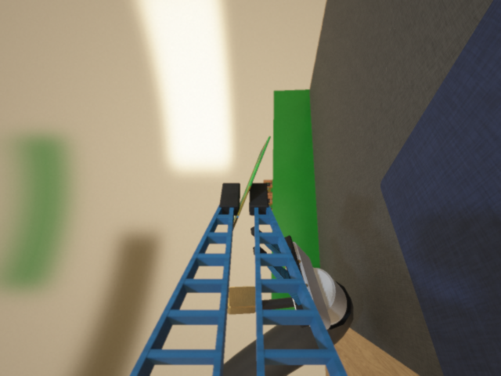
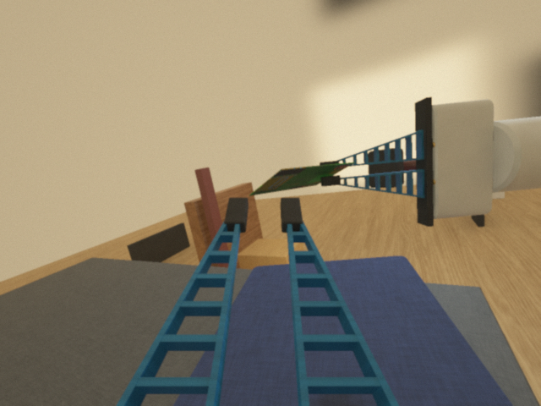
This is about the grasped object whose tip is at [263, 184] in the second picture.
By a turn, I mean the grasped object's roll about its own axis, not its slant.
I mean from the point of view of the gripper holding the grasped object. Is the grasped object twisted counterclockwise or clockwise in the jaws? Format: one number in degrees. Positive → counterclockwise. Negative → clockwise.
-22
